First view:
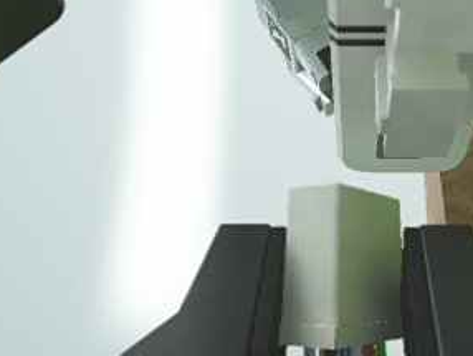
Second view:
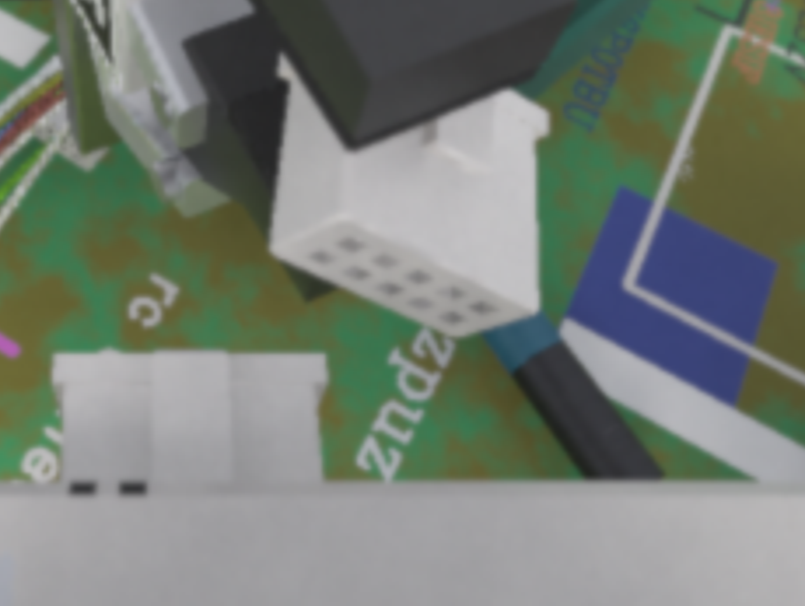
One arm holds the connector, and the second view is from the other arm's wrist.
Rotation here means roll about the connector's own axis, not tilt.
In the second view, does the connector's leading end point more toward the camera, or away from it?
Toward

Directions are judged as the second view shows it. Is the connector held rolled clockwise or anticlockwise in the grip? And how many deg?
Clockwise, 31°
